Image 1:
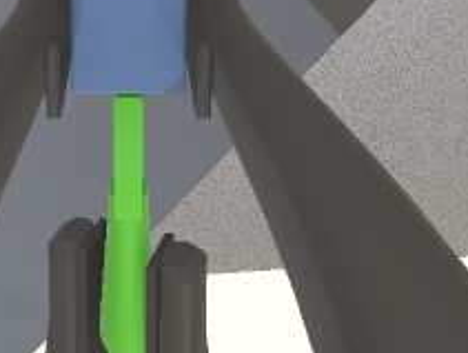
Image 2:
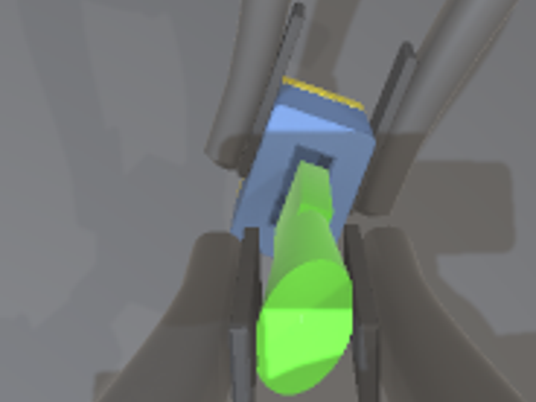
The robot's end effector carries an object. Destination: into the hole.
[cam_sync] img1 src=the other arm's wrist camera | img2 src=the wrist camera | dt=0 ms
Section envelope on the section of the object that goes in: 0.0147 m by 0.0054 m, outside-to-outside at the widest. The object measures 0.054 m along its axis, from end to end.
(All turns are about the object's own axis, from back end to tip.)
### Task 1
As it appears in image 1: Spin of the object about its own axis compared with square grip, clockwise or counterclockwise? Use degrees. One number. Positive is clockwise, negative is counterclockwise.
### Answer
-21
